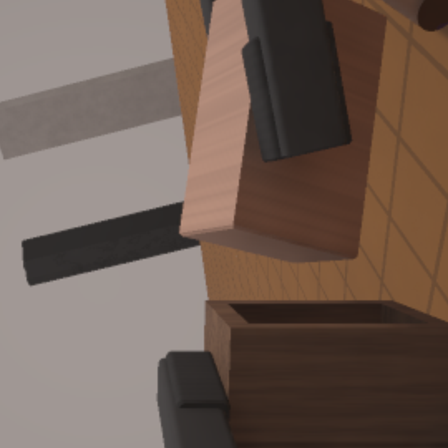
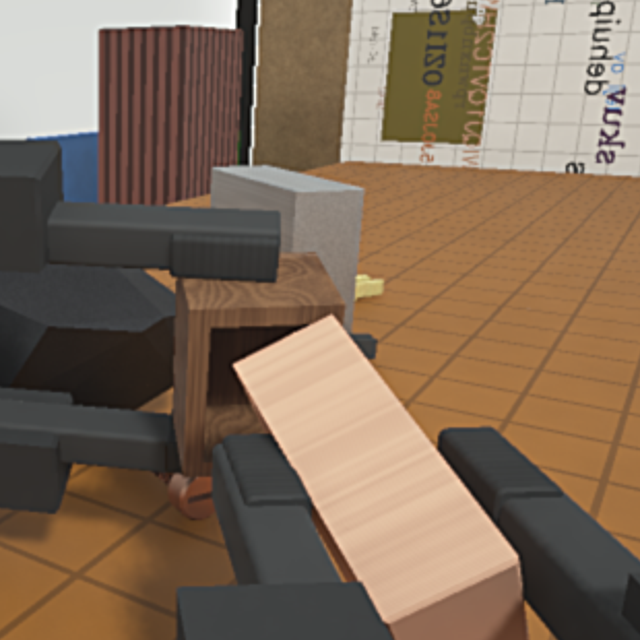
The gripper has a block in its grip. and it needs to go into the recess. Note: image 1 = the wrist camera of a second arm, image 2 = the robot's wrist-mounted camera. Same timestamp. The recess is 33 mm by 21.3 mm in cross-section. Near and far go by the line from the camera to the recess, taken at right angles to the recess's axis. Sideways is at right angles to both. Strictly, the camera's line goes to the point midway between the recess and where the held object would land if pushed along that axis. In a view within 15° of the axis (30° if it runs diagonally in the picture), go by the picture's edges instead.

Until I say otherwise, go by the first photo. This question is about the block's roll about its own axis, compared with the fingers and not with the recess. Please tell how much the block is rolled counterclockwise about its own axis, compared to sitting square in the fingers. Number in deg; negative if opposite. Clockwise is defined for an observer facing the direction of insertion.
22.7
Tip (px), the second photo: [301, 390]
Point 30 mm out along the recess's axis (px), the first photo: [327, 158]
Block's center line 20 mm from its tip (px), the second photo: [354, 471]
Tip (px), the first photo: [266, 247]
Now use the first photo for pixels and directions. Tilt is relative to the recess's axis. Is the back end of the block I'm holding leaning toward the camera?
No.
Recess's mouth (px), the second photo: [259, 396]
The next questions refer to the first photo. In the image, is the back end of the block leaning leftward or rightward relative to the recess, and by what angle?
Rightward, 5.0°
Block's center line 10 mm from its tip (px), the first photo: [273, 199]
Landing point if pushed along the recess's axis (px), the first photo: [264, 308]
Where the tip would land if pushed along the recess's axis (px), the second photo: [286, 353]
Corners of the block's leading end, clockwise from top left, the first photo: [182, 236], [233, 228], [353, 259], [293, 263]
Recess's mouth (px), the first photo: [320, 312]
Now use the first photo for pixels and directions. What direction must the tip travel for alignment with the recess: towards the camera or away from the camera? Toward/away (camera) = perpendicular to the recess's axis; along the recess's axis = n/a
Towards
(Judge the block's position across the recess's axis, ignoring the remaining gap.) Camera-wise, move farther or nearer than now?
Nearer
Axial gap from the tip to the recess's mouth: 12.5 mm
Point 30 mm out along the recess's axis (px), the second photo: [292, 497]
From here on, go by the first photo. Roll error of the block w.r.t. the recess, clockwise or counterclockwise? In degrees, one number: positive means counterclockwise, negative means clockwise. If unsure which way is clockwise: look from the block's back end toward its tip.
23.8
